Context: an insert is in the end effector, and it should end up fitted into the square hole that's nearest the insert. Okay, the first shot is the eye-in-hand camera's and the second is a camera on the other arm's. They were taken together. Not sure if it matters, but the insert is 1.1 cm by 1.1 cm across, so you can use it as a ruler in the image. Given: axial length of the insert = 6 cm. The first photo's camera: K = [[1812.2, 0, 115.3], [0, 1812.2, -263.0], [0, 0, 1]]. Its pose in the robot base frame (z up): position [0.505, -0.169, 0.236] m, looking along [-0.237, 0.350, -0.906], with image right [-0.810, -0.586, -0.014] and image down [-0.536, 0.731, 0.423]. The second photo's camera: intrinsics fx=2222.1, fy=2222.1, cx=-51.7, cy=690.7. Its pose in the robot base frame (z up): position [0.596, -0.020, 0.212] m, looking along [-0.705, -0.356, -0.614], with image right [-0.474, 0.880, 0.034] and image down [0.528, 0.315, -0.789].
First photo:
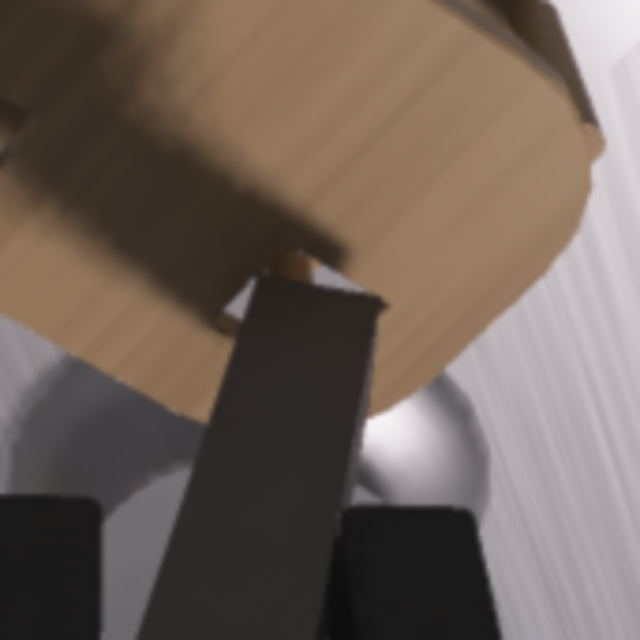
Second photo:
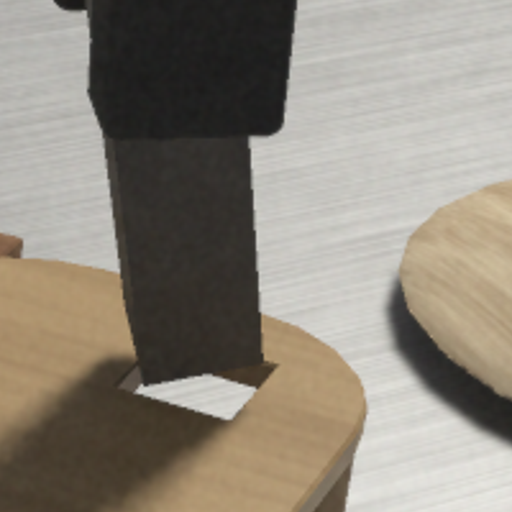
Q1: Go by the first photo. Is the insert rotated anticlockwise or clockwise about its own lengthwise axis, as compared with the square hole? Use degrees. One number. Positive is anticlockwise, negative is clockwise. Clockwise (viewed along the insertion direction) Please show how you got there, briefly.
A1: Across its tip, its midline runs from [252, 329] to [375, 352]
Matched to the square hole, that would run from [265, 300] to [361, 381]
So it's rolled about 34° anticlockwise
Final answer: 34

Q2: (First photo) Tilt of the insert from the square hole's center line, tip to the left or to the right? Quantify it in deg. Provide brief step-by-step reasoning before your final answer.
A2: Tip at [313, 340]
30 mm back along its center line: [259, 553]
If it were straight, that would be at [347, 635]
The difference has a component of 78.1 px to the left
At about 13.66 px/mm, that's 78.1 / 13.66 = 5.7 mm
Its rear end leans asin(5.7 / 30) = 11° that way, so its tip points to the right
Final answer: Right, 11°

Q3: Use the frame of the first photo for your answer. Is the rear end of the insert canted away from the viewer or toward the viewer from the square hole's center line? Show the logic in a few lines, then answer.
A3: Tip at [313, 340]
30 mm back along its center line: [259, 553]
If it were straight, that would be at [347, 635]
The difference has a component of 71.2 px toward the viewer
At about 9.64 px/mm, that's 71.2 / 9.64 = 7.4 mm
Its rear end leans asin(7.4 / 30) = 14° that way, so its tip points away from the viewer
Final answer: Toward

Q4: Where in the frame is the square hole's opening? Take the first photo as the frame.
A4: [298, 315]

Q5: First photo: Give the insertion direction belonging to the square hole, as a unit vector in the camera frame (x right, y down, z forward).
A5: [0.01, -0.42, 0.91]

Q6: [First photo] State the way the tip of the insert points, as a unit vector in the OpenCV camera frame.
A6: [0.23, -0.20, 0.95]

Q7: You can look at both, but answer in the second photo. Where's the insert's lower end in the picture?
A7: [192, 334]

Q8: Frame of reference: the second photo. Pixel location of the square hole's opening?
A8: [197, 375]

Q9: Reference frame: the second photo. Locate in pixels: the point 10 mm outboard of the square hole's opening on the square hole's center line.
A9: [208, 277]

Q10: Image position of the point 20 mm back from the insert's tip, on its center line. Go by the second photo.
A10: [176, 162]

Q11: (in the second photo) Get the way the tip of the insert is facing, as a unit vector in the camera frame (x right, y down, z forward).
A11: [0.16, 0.60, 0.78]

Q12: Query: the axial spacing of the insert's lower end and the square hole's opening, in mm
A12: 3.8 mm

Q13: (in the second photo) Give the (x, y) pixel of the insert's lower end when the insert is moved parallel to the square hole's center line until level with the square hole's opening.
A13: [188, 370]

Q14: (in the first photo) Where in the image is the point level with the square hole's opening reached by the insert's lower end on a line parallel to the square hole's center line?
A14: [309, 310]

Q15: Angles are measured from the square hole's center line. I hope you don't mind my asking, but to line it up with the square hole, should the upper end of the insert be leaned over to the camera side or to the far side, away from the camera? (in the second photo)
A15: Far side

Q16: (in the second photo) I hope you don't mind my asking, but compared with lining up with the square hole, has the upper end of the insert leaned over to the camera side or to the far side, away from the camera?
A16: Camera side

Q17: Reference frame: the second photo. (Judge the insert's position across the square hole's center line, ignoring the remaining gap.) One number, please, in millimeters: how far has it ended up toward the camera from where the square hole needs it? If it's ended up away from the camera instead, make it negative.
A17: -0.8 mm
